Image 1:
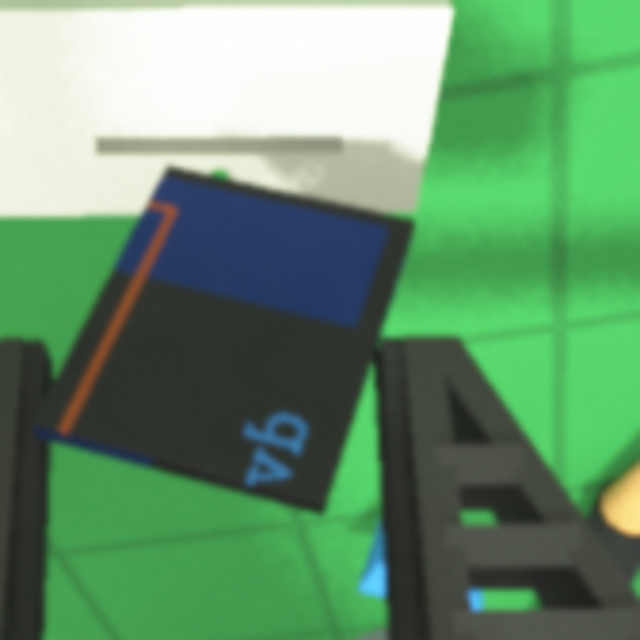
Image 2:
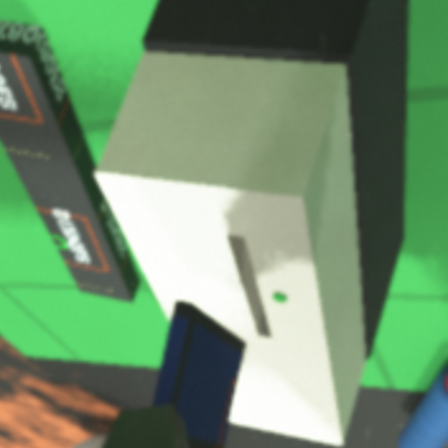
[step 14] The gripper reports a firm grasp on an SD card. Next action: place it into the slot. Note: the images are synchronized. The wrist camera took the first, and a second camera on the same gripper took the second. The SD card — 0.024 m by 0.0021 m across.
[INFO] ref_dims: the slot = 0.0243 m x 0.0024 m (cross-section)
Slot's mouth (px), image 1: (219, 145)
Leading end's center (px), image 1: (289, 198)
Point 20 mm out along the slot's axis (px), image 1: (220, 296)
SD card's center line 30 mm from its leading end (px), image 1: (183, 449)
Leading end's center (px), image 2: (215, 322)
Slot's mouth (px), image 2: (251, 291)
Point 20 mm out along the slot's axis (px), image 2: (206, 428)
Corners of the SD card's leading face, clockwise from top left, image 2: (174, 297), (192, 300), (247, 341), (233, 339)
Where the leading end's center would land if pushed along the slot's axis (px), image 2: (235, 262)
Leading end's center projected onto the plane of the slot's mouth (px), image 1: (285, 136)
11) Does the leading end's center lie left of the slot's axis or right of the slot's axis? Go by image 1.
Right
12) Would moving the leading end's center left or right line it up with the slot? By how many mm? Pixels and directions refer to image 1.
Left, 6.5 mm
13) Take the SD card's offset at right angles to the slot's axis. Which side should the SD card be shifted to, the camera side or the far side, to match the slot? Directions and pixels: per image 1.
The far side, 0.7 mm.
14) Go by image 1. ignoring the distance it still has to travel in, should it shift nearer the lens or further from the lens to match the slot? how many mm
further from the lens, 0.7 mm
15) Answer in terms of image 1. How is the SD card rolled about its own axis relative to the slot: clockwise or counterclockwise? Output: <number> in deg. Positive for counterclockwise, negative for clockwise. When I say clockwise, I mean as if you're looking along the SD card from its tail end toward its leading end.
0
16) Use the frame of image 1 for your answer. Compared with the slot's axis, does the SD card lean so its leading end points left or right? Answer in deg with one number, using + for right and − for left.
19
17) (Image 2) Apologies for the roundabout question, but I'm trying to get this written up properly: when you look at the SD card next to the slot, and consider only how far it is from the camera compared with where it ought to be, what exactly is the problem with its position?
It's too close to the camera
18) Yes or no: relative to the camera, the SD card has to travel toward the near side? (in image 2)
No
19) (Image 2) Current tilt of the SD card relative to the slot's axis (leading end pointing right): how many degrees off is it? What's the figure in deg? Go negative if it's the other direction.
-6
